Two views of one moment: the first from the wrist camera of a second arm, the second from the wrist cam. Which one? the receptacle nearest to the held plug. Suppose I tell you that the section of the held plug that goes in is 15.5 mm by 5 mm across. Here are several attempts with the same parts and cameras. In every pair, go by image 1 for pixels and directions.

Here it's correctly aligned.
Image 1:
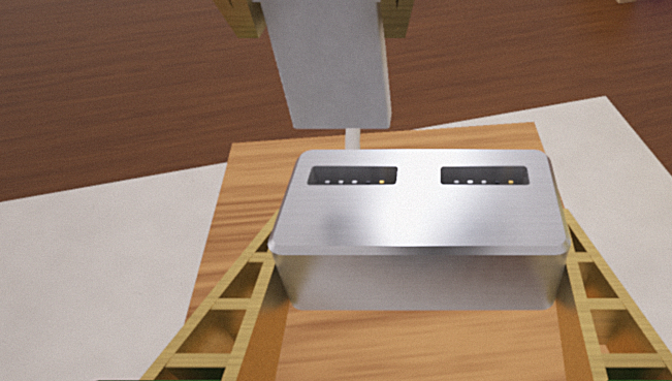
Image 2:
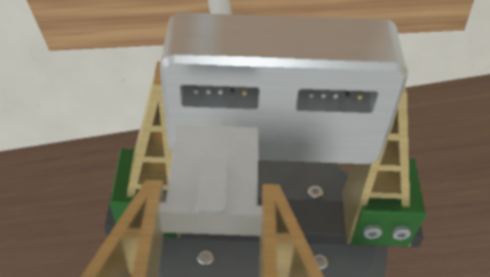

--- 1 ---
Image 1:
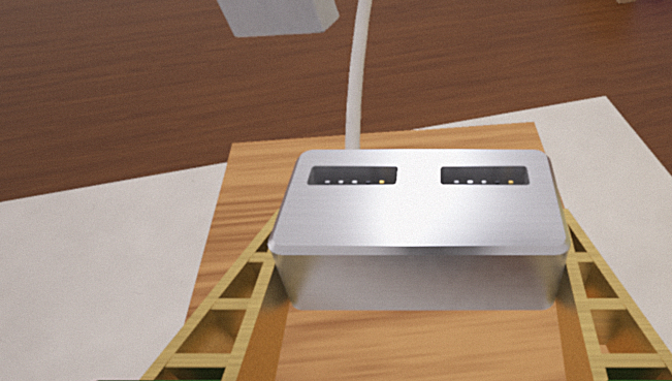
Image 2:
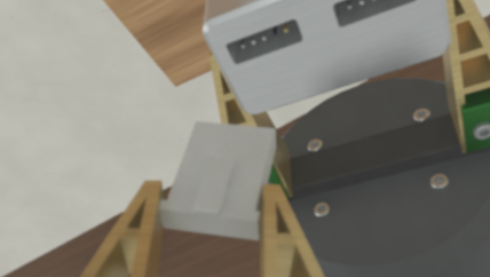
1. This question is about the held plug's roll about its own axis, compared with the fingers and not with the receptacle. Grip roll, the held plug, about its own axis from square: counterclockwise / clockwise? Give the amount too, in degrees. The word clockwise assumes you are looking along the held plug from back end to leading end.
6° counterclockwise
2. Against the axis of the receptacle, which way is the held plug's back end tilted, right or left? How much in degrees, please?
10° left
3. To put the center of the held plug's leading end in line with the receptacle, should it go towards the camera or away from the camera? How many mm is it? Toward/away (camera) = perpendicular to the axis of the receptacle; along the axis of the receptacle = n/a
2 mm towards
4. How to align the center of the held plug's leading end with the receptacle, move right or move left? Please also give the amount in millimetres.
6 mm right
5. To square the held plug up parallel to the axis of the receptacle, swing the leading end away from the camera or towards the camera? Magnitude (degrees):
4° away
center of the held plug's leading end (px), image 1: x=286, y=28
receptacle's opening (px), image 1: x=353, y=175
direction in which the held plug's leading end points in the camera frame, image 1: [0.19, 0.68, 0.70]
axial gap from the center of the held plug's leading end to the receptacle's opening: 27 mm
